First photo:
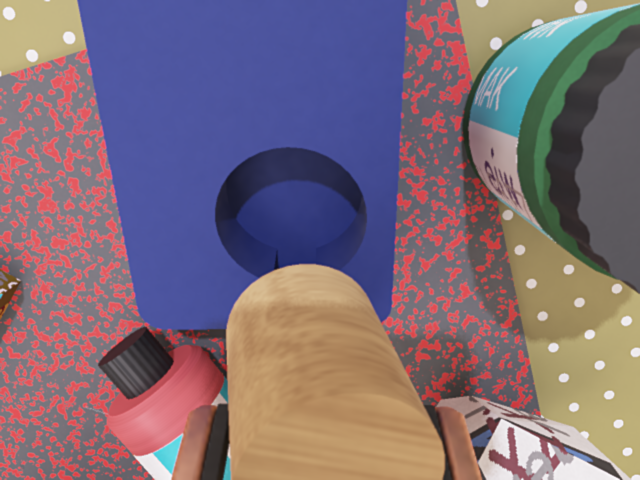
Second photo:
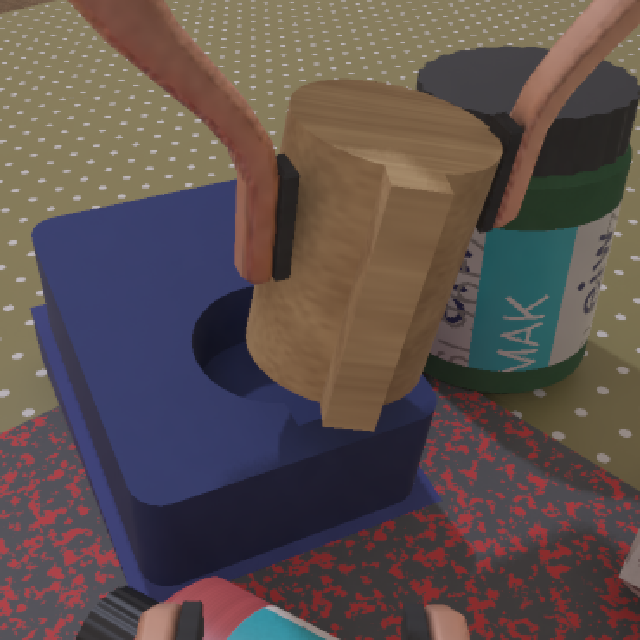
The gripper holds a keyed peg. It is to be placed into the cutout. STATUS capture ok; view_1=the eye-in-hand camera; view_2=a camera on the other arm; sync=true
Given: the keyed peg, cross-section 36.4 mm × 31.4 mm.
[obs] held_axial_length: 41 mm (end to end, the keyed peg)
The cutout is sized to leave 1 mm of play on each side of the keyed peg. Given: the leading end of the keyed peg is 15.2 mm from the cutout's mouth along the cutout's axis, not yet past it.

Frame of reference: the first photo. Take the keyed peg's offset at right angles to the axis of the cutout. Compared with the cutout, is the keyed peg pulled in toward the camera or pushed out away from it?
Pushed out
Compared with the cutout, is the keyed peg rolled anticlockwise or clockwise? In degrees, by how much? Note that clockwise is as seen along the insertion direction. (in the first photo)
21.9° clockwise
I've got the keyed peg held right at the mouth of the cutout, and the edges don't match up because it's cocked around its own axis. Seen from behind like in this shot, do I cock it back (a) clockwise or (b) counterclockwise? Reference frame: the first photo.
b
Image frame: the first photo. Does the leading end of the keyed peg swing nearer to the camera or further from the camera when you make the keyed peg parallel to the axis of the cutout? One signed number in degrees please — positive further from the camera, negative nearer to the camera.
-5.5
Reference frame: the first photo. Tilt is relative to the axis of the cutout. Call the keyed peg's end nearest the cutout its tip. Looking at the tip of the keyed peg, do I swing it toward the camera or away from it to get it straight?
Toward
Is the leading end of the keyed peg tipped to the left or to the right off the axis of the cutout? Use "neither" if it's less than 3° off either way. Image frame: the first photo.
left
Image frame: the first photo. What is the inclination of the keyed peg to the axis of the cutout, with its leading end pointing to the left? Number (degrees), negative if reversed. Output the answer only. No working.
+9.4
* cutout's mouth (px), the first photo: (291, 220)
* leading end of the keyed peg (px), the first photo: (301, 332)
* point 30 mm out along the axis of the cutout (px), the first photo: (282, 295)
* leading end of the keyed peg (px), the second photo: (334, 346)
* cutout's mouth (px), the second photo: (275, 339)
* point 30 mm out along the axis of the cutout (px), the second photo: (282, 218)
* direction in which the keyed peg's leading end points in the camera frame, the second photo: [-0.18, 0.77, 0.61]
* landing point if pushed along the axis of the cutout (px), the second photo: (327, 403)
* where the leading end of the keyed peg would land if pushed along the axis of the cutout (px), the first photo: (304, 292)
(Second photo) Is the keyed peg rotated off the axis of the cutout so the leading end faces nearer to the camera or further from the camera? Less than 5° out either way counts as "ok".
nearer
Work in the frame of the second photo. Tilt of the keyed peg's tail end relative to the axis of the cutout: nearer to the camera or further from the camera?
further
